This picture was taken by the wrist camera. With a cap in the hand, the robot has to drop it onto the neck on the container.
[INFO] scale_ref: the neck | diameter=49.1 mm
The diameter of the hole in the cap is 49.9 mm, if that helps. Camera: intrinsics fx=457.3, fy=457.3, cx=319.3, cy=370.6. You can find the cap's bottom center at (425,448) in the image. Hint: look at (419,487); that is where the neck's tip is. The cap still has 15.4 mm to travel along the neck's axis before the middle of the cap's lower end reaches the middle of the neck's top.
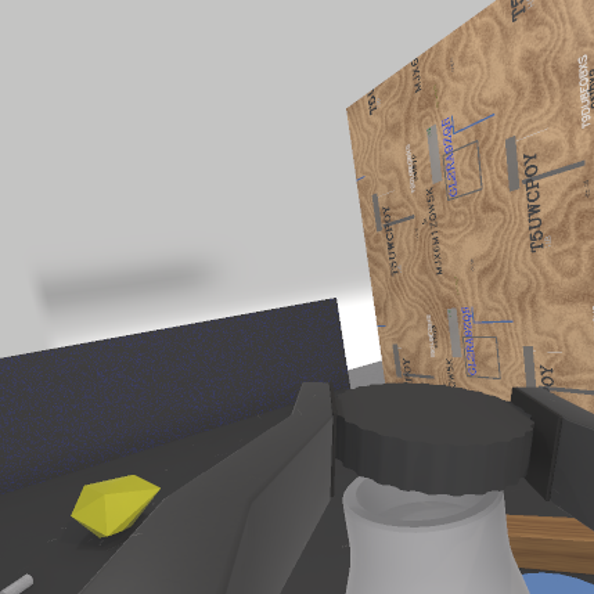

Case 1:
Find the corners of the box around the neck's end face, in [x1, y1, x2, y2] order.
[345, 457, 499, 527]

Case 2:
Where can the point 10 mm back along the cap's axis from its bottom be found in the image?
(427,416)

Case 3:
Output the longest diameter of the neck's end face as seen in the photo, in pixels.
154 px

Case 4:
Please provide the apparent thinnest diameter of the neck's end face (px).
69 px

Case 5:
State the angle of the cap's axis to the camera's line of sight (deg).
68°

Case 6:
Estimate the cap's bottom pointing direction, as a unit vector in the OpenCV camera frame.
[-0.02, 0.97, 0.23]

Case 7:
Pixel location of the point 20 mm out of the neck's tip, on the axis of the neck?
(411,426)

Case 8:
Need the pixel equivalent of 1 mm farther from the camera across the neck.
1.4

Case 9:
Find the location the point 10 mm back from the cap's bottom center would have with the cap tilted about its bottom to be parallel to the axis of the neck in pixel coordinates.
(420,416)

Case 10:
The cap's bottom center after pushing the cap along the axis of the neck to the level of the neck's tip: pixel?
(431,497)

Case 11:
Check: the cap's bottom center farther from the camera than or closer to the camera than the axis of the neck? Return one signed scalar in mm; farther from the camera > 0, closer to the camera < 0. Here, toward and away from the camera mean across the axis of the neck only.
-7

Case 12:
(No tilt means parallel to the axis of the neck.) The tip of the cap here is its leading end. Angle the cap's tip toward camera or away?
toward

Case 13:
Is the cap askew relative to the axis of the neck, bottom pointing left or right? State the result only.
Left

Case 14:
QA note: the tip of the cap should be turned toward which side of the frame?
Right
